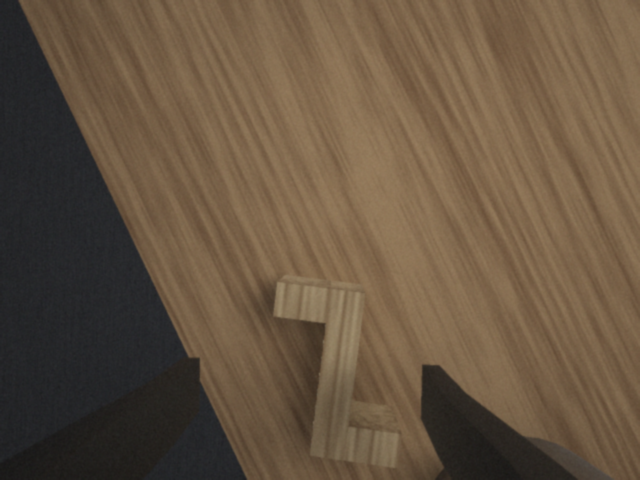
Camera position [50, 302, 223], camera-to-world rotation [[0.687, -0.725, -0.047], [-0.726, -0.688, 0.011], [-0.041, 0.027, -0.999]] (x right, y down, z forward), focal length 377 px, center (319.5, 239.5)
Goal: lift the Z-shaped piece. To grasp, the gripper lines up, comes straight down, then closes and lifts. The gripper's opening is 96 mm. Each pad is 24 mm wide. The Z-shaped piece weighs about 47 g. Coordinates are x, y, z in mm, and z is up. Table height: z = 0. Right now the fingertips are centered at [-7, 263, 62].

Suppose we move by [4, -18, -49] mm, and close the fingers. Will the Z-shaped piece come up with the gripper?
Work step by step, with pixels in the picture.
Open fingertips: [257, 366] and [428, 371]
Their height above the table: 13 mm
Way in: clear.
The fingers overlap it by 18 mm from their tips.
Width at the pads: 18 mm
Once gripped, the pads press on it head-on.
Weight: about 47 g
Center of mass: [337, 364], 3 mm horizontally from the middle of where it's gripped
The pads can hold that.
Answer: Yes.

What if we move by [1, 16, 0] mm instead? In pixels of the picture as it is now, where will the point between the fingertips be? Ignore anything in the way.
[284, 361]
